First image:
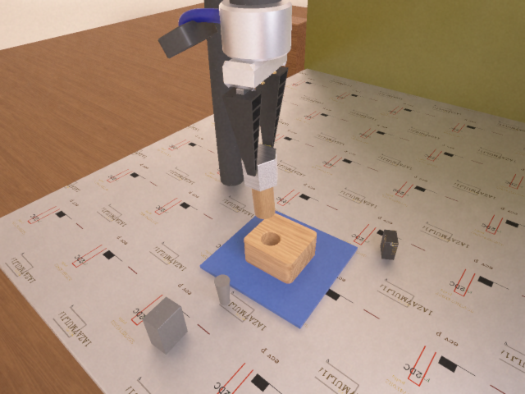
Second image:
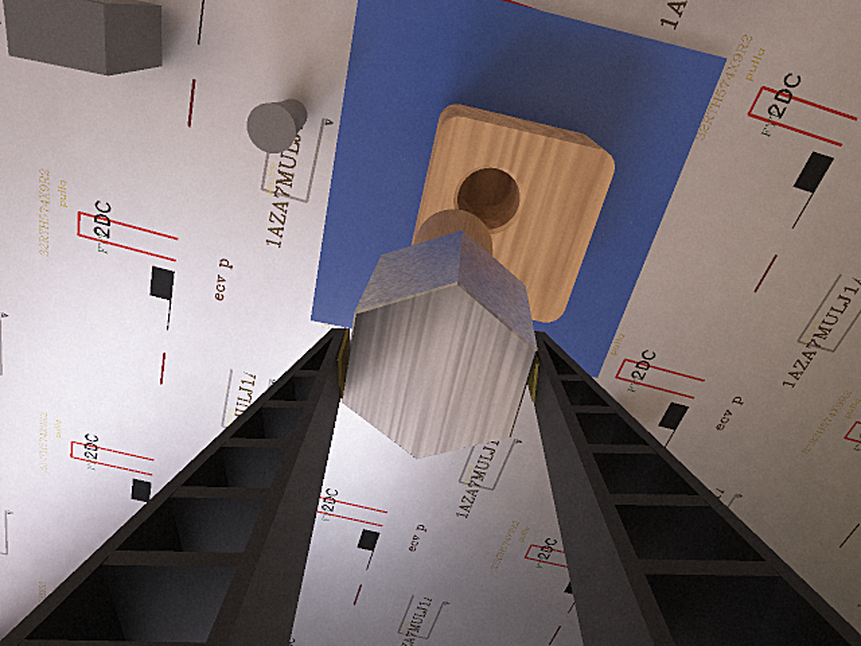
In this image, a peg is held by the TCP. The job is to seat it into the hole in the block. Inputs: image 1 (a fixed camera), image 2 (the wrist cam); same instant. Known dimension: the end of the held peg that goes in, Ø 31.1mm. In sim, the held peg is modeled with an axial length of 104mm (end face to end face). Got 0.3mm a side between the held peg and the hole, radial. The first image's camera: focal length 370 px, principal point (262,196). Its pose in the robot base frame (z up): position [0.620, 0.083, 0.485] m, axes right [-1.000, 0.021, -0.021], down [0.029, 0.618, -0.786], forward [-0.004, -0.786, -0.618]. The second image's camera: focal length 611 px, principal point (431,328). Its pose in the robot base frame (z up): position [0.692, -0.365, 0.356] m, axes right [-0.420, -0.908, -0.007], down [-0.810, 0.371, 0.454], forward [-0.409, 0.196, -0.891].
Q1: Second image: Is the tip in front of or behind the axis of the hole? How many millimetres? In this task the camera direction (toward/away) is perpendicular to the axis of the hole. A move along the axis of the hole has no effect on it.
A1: 4.4 mm in front
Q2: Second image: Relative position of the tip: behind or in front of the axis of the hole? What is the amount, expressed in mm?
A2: 4.4 mm in front
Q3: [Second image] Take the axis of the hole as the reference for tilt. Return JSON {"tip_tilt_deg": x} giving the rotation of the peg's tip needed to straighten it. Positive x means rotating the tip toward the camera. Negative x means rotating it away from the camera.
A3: {"tip_tilt_deg": 3}
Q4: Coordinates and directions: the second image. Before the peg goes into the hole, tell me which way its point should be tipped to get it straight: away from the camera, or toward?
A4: Toward
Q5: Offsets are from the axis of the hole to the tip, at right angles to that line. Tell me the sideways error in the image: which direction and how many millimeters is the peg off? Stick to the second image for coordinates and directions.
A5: Left, 19.2 mm
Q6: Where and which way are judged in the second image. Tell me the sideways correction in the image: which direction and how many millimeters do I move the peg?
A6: Right, 19.2 mm
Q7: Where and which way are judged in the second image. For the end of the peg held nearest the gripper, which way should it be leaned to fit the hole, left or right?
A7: right
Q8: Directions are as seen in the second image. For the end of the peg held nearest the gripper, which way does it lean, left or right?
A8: left
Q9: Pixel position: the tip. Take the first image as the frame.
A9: (264,211)
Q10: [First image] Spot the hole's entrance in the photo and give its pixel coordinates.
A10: (270,238)
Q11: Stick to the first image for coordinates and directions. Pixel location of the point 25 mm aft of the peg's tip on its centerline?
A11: (263,199)
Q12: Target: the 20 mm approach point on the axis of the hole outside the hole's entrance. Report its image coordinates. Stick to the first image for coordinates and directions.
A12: (270,229)
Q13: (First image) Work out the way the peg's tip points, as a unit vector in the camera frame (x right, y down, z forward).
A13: [0.08, 0.75, 0.65]
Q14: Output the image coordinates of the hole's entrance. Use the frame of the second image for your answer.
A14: (489,200)
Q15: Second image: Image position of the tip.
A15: (453,247)
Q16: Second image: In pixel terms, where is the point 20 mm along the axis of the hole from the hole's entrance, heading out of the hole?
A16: (492,211)
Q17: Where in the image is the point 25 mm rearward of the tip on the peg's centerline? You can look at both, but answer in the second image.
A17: (450,268)
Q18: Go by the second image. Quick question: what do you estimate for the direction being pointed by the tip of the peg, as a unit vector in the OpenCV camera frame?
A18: [0.07, -0.42, 0.90]
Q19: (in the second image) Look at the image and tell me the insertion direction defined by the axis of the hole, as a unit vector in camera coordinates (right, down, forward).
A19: [0.01, -0.45, 0.89]
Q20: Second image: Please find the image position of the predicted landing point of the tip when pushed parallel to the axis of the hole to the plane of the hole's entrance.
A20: (449,199)
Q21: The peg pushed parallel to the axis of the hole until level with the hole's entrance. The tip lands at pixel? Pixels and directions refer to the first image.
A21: (265,245)
